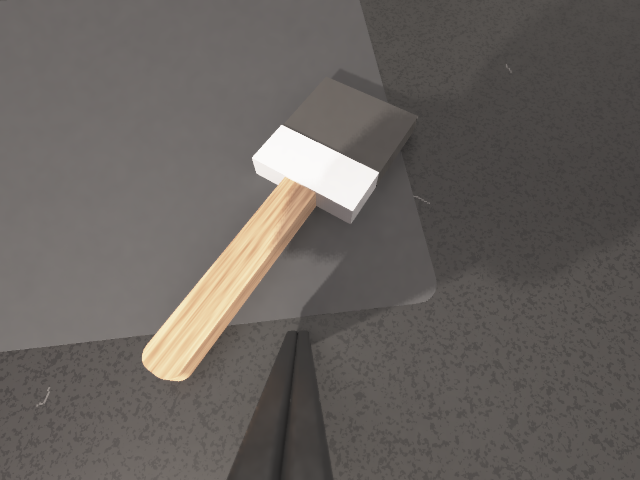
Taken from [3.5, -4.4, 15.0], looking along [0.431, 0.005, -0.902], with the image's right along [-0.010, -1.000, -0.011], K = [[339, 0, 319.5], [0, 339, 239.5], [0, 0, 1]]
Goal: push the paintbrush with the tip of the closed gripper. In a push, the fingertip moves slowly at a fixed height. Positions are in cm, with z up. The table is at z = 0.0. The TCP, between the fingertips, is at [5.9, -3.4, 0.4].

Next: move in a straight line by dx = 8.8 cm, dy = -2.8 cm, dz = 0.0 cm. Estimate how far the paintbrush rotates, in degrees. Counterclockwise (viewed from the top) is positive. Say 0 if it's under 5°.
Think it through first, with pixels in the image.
The push goes from [298, 339] to [354, 167].
In the image, it goes mostly up.
The center of mass is at [306, 183].
The push's line passes right of the center of mass.
Pushing up, right of the center of mass, turns it counterclockwise.
Answer: 17
